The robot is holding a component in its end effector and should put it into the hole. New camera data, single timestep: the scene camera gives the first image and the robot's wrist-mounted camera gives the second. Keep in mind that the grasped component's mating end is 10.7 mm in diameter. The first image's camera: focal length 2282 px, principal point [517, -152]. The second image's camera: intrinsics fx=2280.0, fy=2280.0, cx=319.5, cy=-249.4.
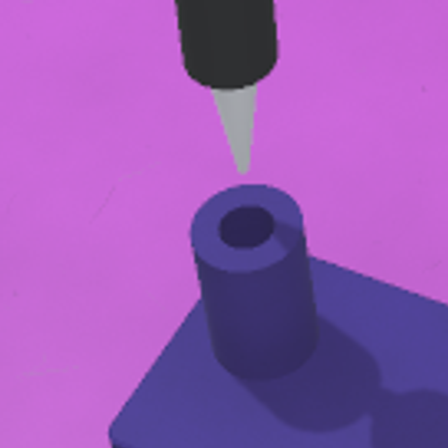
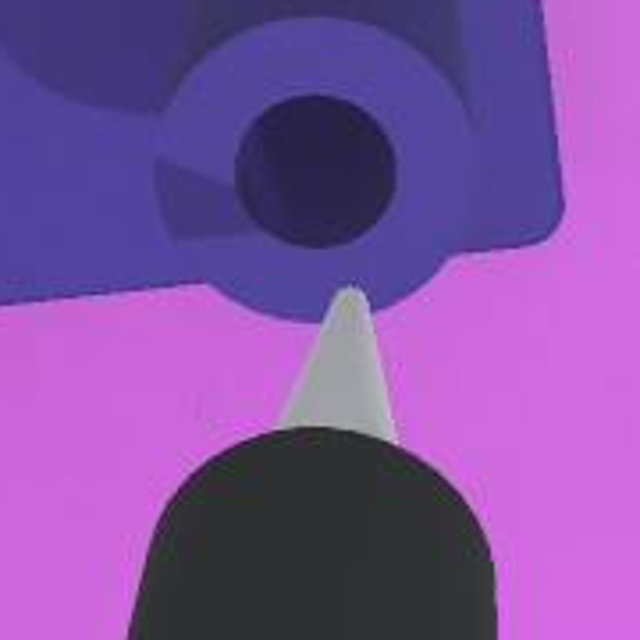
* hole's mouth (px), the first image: [246, 227]
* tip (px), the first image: [243, 169]
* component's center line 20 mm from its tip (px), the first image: [235, 101]
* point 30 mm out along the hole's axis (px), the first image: [228, 124]
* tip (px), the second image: [350, 302]
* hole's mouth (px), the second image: [315, 172]
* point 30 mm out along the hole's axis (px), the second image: [303, 372]
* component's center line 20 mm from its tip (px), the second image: [333, 460]
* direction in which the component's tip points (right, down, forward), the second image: [0.06, -0.21, 0.98]
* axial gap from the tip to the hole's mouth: 11 mm
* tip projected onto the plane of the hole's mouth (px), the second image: [351, 231]
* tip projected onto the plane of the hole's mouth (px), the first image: [249, 207]
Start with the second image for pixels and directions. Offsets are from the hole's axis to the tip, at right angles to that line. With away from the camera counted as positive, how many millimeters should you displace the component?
-4 mm
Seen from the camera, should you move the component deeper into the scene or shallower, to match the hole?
Shallower
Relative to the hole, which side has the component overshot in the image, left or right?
Right
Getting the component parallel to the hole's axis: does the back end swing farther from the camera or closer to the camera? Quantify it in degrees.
1 deg closer
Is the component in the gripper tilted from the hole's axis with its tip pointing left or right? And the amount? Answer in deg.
2 deg right
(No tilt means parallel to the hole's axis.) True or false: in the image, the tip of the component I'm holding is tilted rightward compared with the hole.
True
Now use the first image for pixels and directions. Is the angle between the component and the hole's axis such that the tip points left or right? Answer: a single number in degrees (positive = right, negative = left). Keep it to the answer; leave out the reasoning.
-2
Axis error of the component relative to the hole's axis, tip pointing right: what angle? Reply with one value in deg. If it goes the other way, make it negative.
-2
